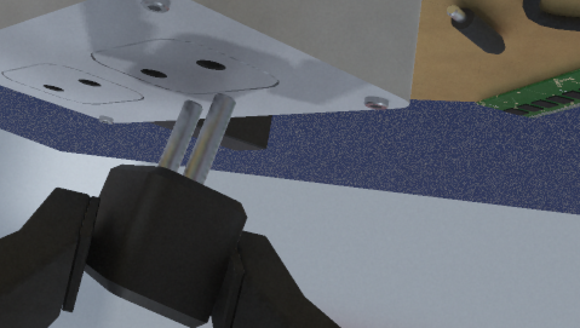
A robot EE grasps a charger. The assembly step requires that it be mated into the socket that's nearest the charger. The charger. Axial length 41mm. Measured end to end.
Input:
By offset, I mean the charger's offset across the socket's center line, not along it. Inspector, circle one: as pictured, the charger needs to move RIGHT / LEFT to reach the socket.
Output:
Left

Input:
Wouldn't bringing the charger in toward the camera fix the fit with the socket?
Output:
Yes

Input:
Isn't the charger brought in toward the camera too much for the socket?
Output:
No

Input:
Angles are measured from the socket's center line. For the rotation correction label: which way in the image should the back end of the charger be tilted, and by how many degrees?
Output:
Right, 11°
